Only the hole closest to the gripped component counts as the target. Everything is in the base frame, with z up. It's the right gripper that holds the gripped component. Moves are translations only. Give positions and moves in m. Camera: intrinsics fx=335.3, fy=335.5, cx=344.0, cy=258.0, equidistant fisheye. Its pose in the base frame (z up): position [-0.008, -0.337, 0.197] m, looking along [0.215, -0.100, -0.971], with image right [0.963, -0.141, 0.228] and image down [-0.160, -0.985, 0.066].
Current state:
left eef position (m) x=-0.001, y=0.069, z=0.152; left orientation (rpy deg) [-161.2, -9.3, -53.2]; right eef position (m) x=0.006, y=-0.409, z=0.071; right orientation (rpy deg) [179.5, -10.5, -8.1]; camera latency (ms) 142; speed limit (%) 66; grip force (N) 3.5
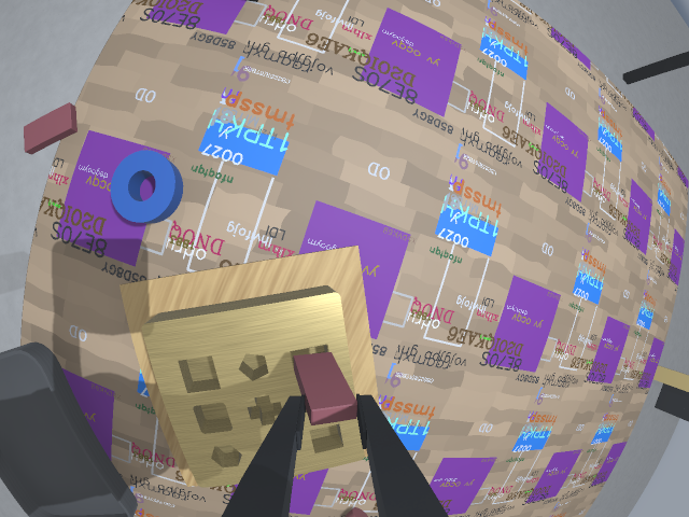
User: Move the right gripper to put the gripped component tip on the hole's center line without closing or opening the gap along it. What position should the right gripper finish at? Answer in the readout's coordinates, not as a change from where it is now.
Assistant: x=0.006, y=-0.410, z=0.071

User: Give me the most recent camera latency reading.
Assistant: 142 ms
